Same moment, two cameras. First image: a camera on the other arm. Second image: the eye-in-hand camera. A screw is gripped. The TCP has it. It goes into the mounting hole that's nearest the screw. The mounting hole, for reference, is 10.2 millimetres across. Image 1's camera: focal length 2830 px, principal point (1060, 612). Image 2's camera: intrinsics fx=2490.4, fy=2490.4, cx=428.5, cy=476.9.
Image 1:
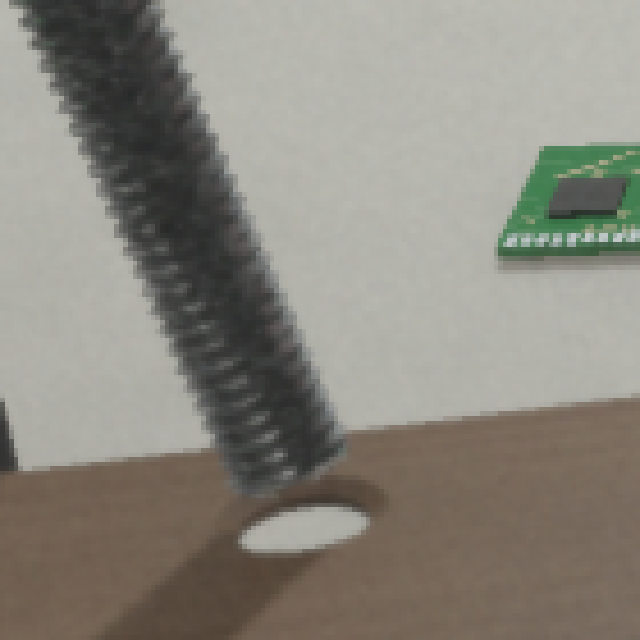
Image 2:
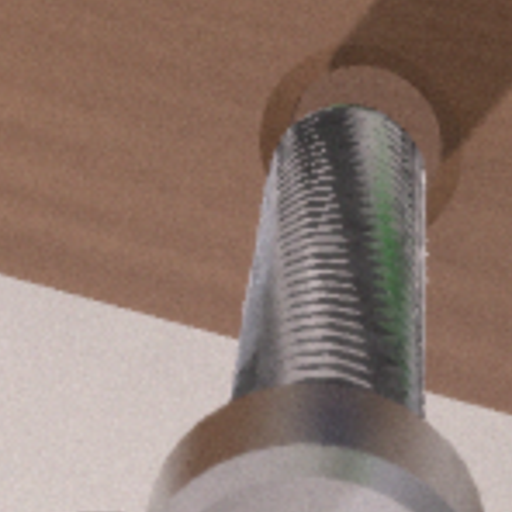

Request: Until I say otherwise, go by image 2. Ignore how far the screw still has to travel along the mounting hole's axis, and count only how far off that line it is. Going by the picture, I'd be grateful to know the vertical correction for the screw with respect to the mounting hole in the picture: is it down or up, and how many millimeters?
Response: Up, 1 mm
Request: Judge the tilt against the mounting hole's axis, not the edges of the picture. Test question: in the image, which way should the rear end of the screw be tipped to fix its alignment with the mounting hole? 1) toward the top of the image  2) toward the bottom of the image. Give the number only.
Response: 1
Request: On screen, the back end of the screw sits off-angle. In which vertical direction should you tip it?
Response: Up
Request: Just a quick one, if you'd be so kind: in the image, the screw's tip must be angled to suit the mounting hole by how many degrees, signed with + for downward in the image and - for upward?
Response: +5°
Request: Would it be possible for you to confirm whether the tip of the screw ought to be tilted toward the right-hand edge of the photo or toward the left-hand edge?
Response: It ought to be tilted toward the right-hand edge.
